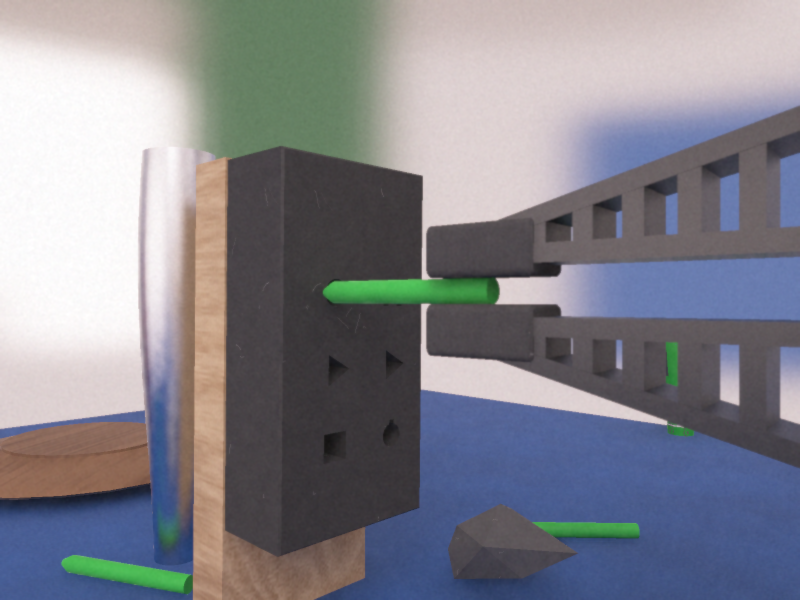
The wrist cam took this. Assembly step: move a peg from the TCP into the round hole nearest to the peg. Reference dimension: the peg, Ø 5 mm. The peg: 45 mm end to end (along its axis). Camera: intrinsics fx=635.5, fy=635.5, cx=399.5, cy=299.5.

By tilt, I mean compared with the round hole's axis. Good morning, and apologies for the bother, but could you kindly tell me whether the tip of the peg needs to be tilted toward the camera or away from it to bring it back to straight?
Away

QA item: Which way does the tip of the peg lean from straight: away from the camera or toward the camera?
The tip leans 6° toward the camera.

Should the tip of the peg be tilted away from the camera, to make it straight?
Yes

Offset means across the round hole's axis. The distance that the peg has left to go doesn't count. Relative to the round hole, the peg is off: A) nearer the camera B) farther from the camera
A

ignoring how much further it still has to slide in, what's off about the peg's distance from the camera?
it's too close

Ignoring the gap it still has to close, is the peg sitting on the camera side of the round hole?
Yes
